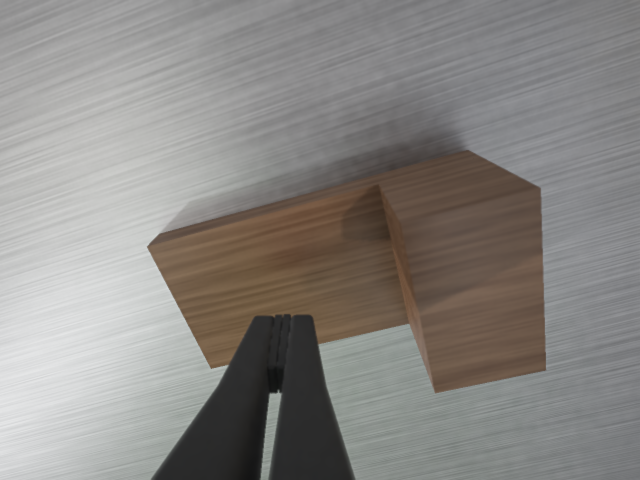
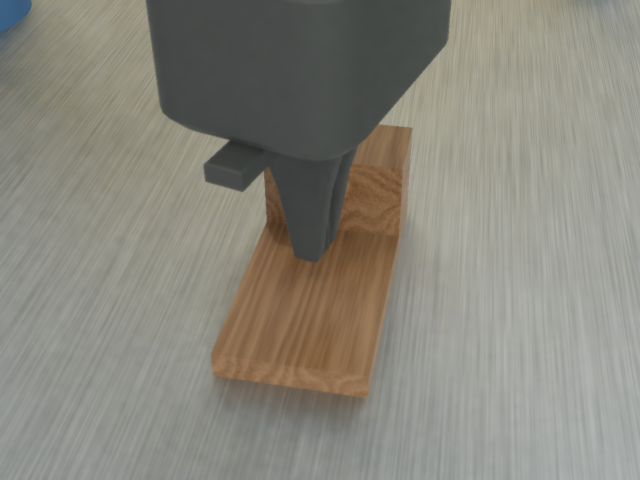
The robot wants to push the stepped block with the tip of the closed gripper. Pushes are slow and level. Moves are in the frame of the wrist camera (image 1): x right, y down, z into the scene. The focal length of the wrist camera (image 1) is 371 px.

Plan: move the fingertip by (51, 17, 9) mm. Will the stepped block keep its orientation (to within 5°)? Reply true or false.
false

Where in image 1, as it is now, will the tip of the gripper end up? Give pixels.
(456, 377)

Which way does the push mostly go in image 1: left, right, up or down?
right

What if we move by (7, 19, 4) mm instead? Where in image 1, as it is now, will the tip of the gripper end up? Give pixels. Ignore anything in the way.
(310, 390)

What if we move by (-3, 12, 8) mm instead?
(277, 358)

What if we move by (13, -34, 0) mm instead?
(330, 202)
